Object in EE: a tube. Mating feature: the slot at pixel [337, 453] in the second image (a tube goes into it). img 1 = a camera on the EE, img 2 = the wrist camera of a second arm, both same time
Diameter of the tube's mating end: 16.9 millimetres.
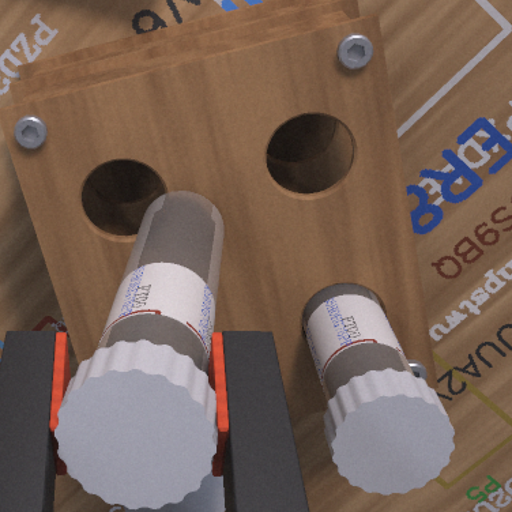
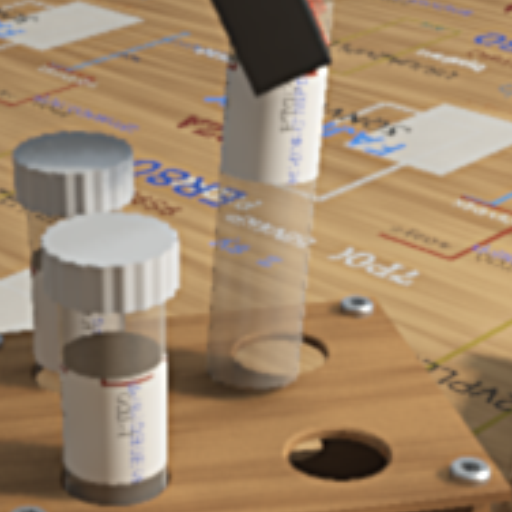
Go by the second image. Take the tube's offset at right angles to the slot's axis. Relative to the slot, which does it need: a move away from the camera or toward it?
toward
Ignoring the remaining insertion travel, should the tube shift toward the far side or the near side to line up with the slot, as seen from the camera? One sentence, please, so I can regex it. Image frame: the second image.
It should shift toward the near side.
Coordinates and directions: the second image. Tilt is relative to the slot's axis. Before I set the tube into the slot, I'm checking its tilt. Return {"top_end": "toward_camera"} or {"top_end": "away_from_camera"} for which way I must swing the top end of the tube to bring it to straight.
{"top_end": "toward_camera"}
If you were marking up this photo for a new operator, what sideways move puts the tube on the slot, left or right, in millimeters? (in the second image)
Right, 15.8 mm
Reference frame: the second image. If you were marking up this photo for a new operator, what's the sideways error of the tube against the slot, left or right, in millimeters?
Left, 15.8 mm
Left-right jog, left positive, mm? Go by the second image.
-15.8 mm
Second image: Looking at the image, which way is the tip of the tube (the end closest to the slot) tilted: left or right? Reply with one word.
left
